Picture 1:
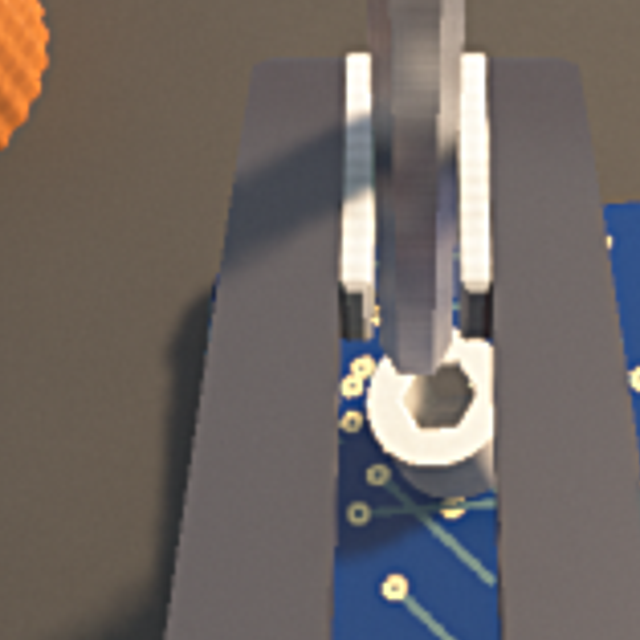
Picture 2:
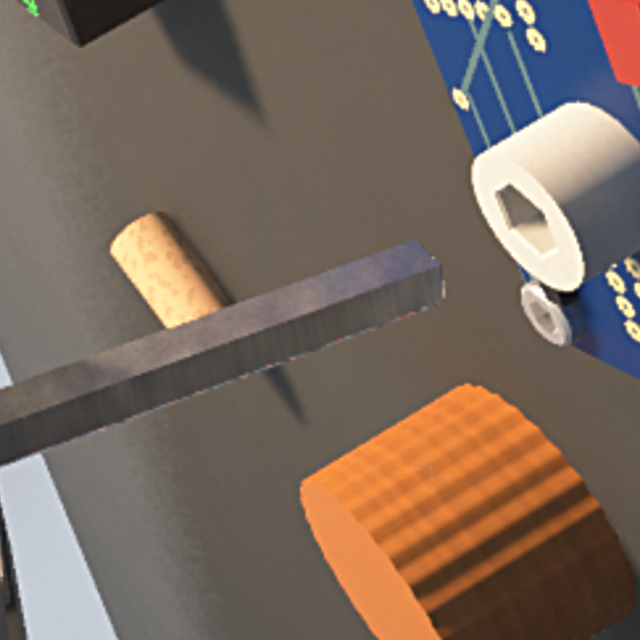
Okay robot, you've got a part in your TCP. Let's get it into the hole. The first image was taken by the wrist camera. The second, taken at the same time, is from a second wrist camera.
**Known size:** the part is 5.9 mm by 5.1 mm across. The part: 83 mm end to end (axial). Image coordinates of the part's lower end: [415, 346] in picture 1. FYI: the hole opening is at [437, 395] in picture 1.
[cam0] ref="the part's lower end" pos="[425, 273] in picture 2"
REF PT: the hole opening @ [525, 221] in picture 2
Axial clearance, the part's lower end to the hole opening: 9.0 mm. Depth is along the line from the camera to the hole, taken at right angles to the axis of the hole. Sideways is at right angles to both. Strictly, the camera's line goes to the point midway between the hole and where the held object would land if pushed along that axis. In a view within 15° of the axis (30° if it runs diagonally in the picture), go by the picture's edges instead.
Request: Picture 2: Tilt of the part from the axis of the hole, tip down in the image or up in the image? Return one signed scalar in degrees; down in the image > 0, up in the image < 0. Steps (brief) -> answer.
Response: Tip at [425, 273]
30 mm back along its center line: [83, 398]
If it were straight, that would be at [99, 467]
The difference has a component of 66.0 px up in the image
At about 13.62 px/mm, that's 66.0 / 13.62 = 4.8 mm
Its back end leans asin(4.8 / 30) = 9° that way, so its tip points down in the image
Answer: +9
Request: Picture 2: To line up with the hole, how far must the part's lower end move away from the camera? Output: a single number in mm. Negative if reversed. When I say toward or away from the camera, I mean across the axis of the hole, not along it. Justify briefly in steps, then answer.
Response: Picture 2: tip at [425, 273], hole at [525, 221]
Picture 1: tip at [415, 346], hole at [437, 395]
Let g be the gap along the axis, d the offset away from picture 2's camera, and s the offset downward in picture 2
s ≈ -0.6 mm
In picture 2 it looks 8.4 mm out along the axis: 0.92 g + 0.4 d = 8.4
In picture 1 it looks 4.3 mm out along the axis: 0.44 g + 0.9 d - 0.02 s = 4.3
Solving: g = 9.0 mm, d = 0.4 mm
Answer: -0.4
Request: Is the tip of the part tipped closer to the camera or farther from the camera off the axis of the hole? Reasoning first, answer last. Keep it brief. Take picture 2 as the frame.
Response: If it were straight, the part would be seen about 70° from end-on
It's seen about 59° from end-on
Its back end leans 70 - 59 = 11° closer to the camera, so its tip points farther from the camera
Answer: Farther
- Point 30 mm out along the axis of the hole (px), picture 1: [345, 242]
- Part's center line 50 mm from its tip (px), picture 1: [415, 89]
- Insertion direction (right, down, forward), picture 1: [0.24, 0.57, 0.79]
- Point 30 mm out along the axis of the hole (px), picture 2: [202, 414]
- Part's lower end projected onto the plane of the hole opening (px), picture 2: [519, 216]
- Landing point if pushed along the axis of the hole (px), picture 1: [440, 388]
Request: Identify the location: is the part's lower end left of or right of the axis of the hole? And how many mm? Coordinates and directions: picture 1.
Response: Right, 0.5 mm
